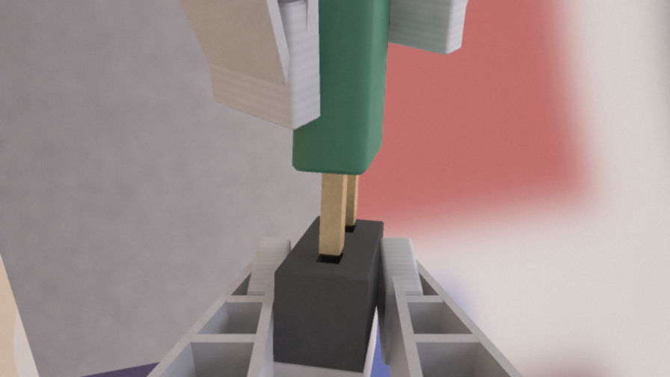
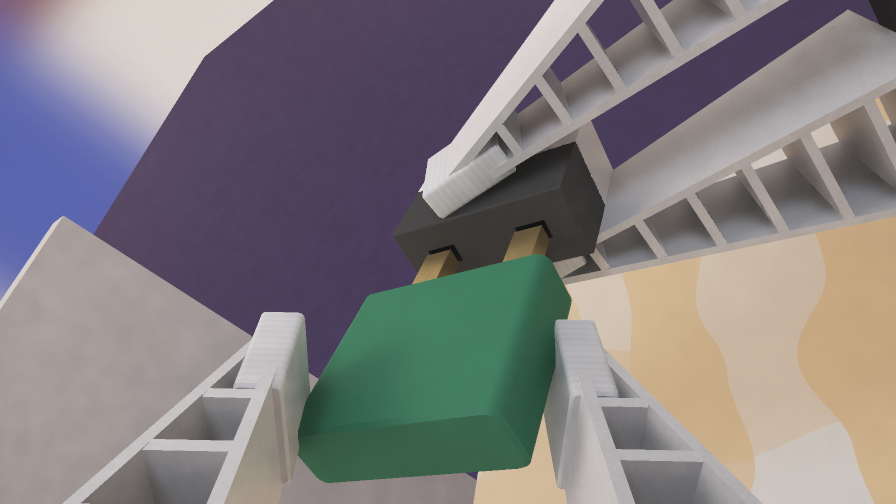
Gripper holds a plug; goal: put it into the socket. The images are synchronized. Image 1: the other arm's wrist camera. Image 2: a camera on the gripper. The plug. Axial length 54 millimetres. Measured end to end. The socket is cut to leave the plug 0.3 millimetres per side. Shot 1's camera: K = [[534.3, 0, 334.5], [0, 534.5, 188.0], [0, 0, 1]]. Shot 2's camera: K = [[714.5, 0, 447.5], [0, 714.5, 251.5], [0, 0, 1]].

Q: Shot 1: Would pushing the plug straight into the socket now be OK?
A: Yes. It's lined up and straight, so push it straight in.
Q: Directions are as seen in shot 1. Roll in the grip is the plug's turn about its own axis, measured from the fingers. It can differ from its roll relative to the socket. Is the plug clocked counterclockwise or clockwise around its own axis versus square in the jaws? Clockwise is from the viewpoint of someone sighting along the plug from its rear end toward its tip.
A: Counterclockwise
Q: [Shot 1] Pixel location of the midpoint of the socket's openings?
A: [338, 241]
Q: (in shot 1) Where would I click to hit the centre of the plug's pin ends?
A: [339, 236]
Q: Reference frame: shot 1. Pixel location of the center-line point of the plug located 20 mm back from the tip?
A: [344, 144]
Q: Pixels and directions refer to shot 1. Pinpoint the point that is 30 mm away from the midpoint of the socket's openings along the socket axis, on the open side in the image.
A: [345, 101]
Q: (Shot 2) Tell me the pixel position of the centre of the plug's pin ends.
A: [486, 247]
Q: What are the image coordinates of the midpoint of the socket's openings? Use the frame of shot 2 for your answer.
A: [488, 244]
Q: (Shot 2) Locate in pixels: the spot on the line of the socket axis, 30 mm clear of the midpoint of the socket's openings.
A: [446, 340]
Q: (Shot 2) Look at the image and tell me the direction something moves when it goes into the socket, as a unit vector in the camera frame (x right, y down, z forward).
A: [0.30, -0.60, 0.75]
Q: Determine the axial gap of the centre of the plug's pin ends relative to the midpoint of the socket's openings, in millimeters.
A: 1 mm
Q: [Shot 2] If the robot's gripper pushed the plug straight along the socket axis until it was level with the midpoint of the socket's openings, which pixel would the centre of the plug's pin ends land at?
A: [487, 243]
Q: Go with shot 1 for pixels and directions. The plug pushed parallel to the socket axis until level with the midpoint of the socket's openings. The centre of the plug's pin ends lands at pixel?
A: [339, 241]
